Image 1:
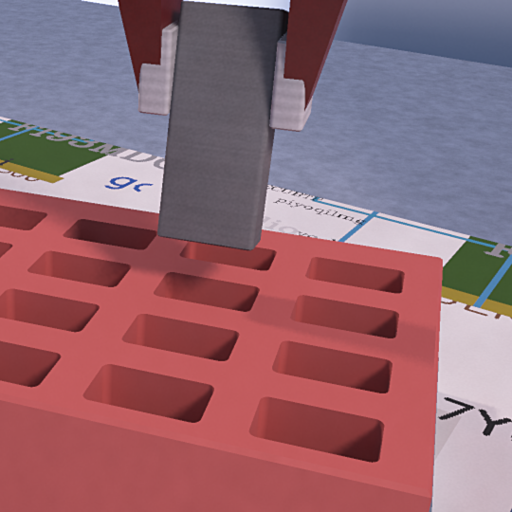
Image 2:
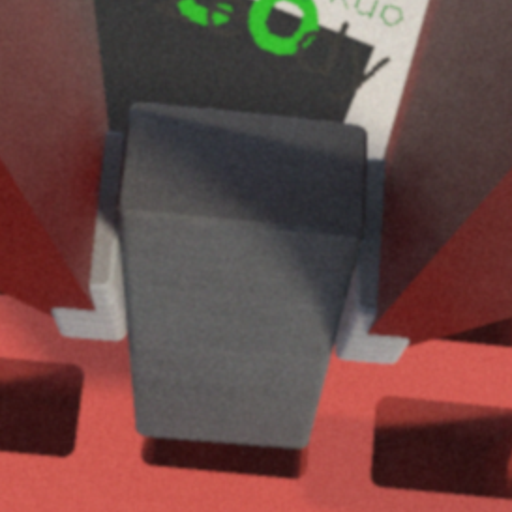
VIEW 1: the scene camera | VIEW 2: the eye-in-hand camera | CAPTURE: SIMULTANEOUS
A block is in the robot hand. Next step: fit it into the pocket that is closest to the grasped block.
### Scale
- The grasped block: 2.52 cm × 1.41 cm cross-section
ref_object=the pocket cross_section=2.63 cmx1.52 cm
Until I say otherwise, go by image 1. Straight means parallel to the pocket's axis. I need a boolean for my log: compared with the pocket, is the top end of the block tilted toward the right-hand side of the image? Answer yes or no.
yes
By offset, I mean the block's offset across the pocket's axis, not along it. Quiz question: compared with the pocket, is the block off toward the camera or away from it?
Away from it
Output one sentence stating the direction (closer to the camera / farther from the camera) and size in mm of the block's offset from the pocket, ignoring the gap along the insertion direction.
The block is 1.2 mm farther from the camera.
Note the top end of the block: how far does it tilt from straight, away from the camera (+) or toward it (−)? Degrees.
12°
